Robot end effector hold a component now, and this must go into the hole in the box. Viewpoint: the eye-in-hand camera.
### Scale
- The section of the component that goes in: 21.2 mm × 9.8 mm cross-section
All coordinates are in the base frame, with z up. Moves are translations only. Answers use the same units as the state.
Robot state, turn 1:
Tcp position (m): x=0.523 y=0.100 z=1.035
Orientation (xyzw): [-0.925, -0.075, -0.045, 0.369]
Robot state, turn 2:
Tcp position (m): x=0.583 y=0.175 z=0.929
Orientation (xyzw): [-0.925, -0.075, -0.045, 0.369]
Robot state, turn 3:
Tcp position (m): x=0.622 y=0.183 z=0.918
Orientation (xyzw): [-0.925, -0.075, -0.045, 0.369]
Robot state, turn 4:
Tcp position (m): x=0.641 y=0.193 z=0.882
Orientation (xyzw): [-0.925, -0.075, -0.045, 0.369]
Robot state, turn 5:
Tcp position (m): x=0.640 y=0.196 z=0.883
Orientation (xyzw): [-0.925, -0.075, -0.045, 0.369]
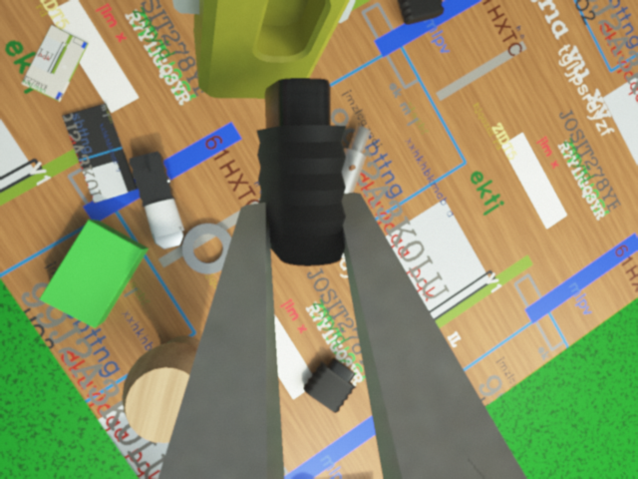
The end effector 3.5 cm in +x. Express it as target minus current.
x=0.035 y=0.000 z=0.000
